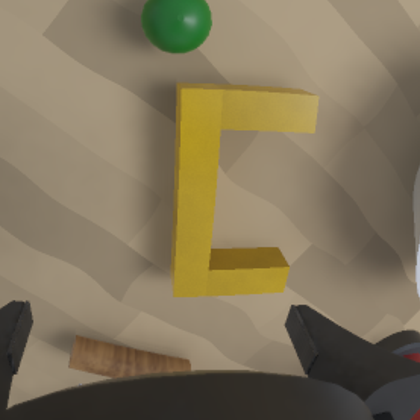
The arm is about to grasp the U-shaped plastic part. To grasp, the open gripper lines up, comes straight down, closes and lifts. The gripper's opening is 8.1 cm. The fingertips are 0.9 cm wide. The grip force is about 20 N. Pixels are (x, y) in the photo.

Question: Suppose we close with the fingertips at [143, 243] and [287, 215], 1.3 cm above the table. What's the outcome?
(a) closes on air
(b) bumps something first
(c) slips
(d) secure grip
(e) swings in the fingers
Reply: d
